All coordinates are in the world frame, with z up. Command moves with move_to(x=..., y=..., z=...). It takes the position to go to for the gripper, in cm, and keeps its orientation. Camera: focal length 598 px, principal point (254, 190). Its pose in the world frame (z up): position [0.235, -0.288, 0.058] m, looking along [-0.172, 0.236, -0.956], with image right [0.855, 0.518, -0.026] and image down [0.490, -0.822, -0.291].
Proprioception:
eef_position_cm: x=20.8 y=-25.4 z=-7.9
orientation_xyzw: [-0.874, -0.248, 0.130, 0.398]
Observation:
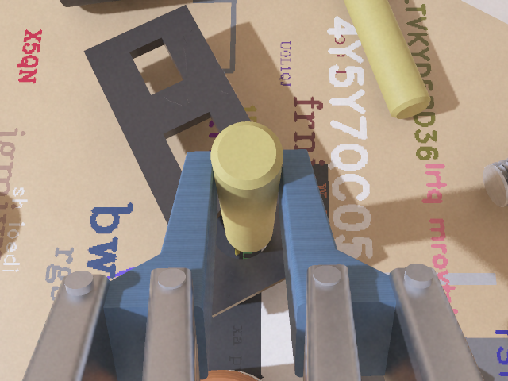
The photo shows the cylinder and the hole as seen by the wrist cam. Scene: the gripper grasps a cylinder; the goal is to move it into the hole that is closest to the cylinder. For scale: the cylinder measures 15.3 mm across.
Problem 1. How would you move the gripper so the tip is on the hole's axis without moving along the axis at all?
move_to(x=20.6, y=-25.5, z=-7.9)
